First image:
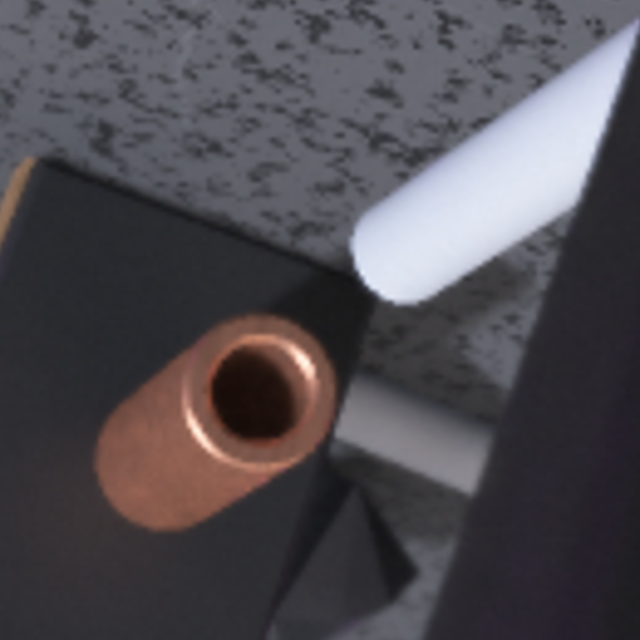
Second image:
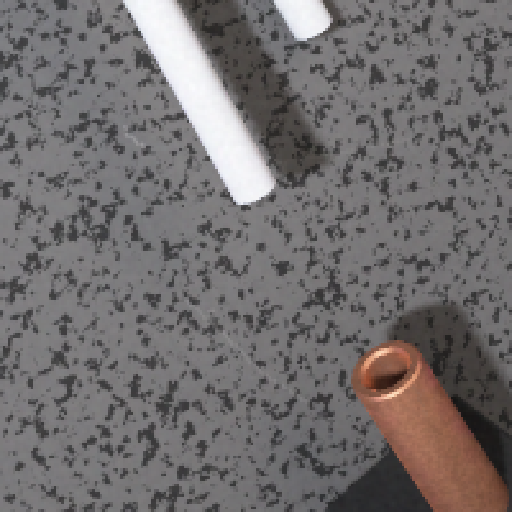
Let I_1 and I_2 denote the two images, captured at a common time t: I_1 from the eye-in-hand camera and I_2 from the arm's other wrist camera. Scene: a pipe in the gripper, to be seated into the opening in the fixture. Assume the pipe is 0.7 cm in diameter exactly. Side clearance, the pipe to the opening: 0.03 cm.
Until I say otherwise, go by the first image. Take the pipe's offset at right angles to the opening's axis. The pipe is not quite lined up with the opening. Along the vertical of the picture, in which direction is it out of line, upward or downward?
Upward

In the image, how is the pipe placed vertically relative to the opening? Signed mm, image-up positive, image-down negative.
+1.9 mm

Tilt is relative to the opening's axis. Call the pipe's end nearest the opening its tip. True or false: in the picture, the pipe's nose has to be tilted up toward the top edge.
True

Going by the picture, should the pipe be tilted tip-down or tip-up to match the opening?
tip-up

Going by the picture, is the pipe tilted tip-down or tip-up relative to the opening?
tip-down

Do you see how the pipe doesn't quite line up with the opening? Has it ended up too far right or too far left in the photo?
It's ended up too far left.

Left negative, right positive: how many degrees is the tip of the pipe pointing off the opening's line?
-6.7°

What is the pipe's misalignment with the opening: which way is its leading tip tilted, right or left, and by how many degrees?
Left, 6.7 degrees
